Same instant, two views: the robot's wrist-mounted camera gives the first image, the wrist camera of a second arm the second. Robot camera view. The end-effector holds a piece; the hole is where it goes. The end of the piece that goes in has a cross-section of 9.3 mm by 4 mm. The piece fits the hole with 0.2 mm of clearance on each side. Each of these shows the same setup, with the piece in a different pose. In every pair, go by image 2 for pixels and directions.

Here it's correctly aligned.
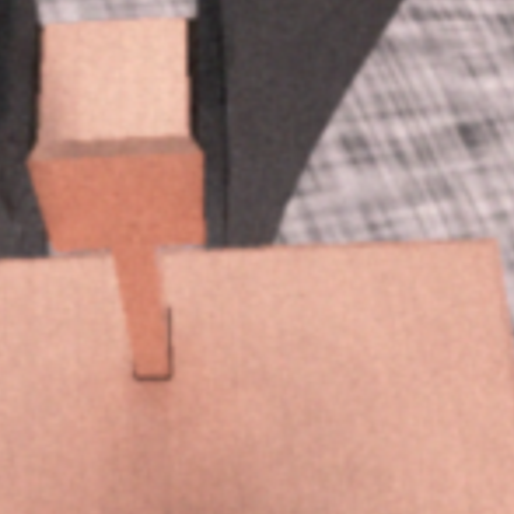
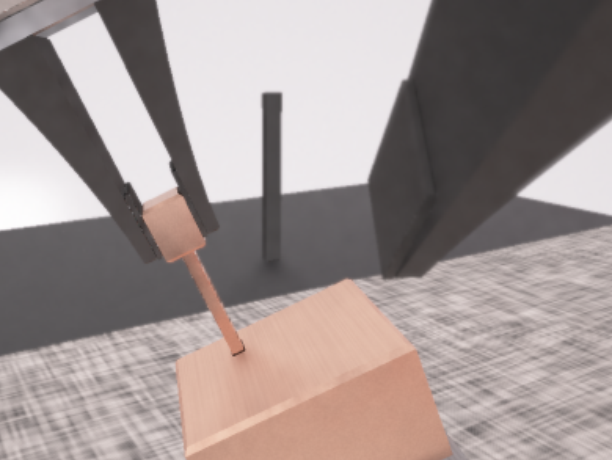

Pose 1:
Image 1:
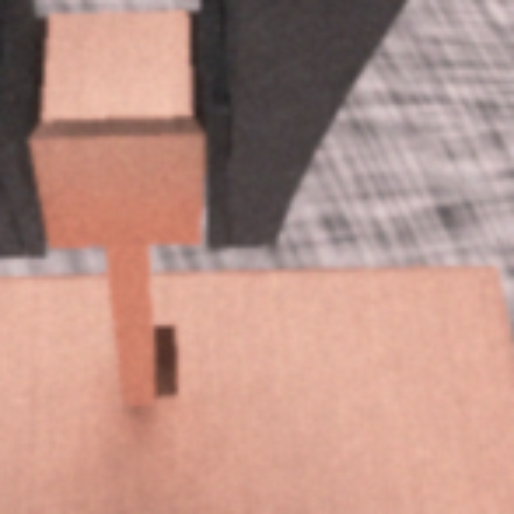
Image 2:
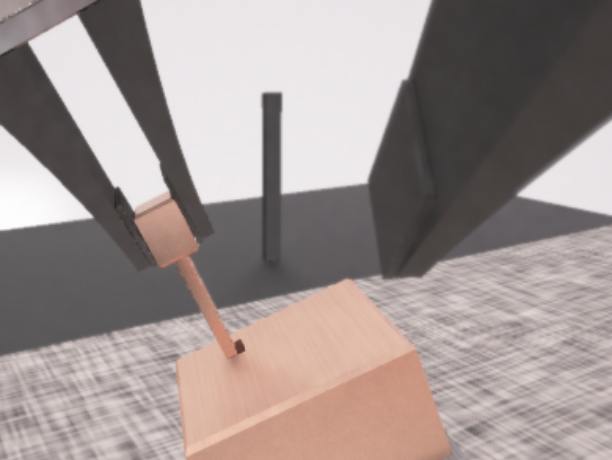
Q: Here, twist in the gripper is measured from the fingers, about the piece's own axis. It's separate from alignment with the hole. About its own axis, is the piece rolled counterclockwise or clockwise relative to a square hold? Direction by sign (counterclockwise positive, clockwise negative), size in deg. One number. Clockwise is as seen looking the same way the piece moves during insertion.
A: 0
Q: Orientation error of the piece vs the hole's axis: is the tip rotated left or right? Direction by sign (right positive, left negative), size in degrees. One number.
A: 0
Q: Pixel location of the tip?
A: [231, 351]
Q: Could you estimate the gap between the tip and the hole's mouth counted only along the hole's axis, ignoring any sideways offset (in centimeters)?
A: 0.04 cm

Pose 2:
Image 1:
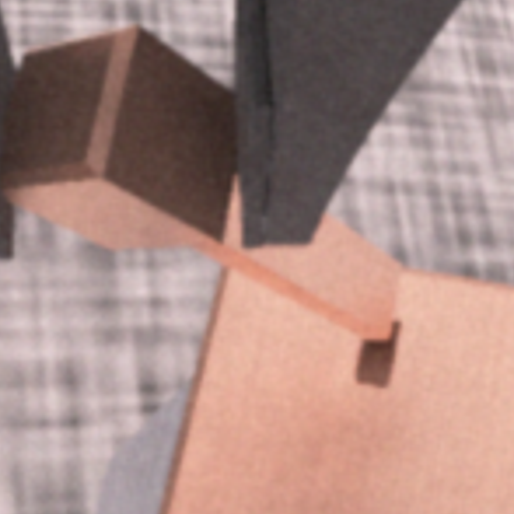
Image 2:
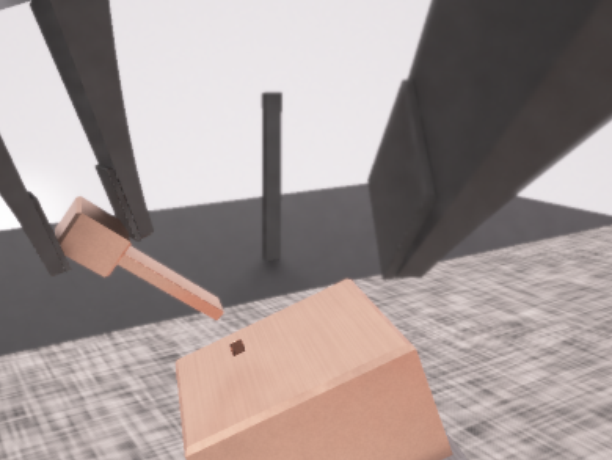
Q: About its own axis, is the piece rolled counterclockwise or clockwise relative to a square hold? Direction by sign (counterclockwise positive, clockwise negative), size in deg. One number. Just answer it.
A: -16
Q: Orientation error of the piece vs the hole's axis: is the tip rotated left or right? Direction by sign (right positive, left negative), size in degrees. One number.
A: 29
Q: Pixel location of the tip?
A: [218, 309]
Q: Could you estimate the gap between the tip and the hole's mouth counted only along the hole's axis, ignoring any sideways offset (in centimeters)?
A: 1.51 cm

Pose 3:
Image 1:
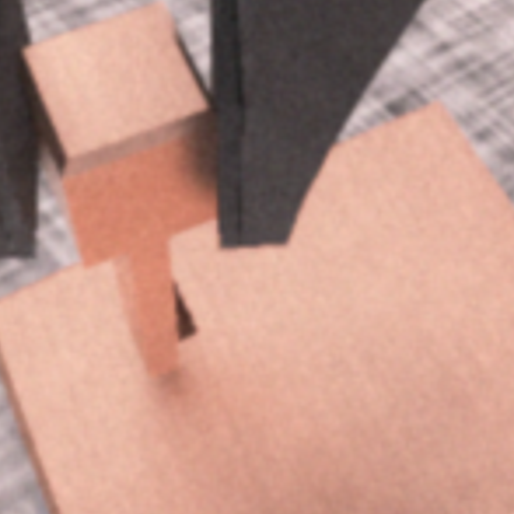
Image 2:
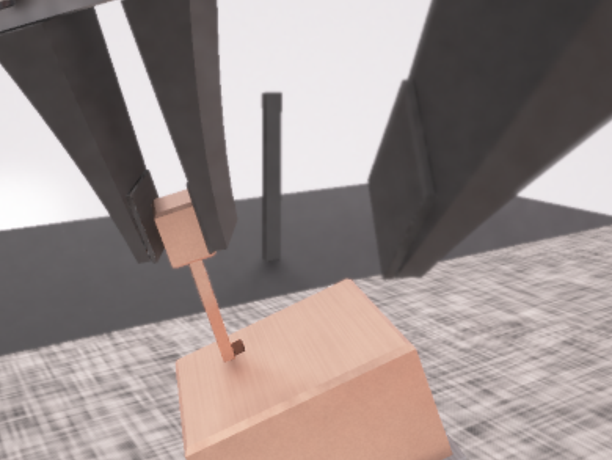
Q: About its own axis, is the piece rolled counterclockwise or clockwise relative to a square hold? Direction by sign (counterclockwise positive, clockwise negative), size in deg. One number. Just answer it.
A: 20
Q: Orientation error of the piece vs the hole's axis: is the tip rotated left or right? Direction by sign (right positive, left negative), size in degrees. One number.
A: -7
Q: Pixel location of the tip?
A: [227, 353]
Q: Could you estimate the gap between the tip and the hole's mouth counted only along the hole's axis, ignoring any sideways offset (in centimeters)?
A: 0.13 cm

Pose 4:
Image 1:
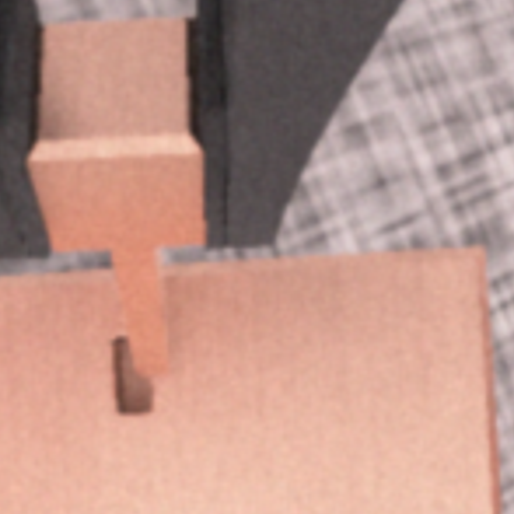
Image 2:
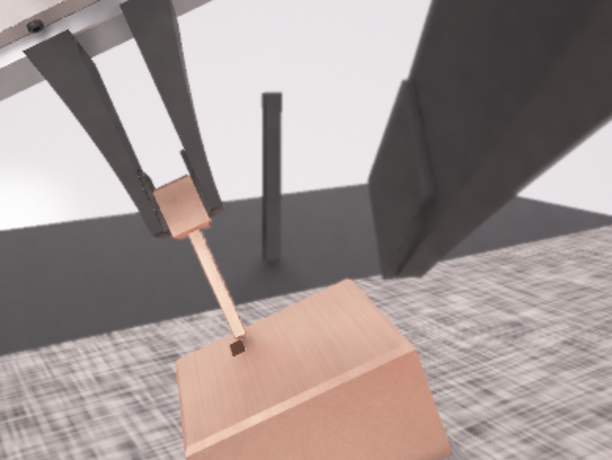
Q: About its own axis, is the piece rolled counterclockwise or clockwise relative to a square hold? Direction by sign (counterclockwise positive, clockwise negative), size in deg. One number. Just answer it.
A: 0
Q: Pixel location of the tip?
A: [241, 335]
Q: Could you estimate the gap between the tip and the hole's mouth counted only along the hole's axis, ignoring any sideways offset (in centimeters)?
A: 0.16 cm

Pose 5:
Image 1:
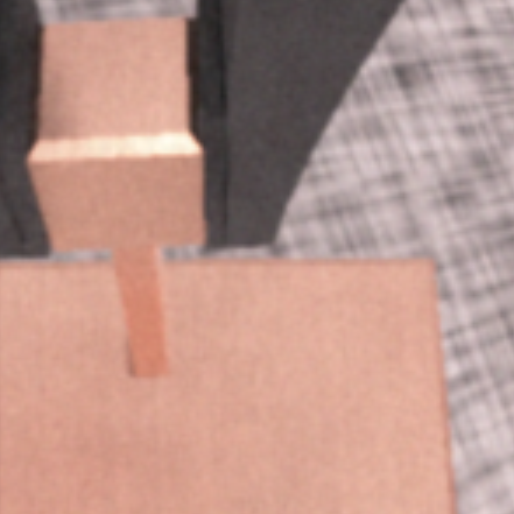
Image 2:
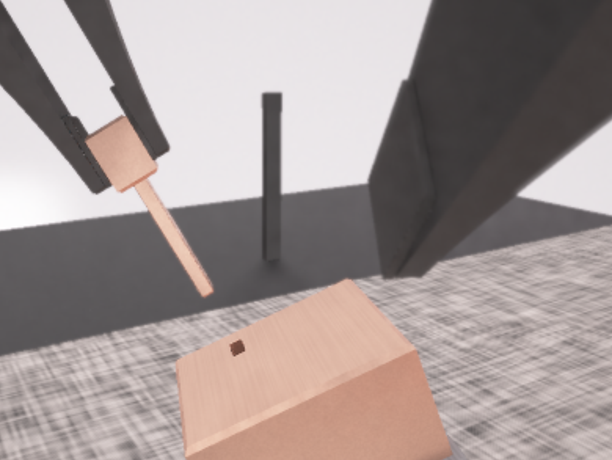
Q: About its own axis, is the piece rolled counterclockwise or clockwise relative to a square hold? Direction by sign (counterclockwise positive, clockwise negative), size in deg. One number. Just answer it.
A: 0
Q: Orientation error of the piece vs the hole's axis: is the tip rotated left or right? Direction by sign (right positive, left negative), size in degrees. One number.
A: 4
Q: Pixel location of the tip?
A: [208, 291]
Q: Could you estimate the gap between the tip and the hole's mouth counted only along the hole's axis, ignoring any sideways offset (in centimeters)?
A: 2.47 cm
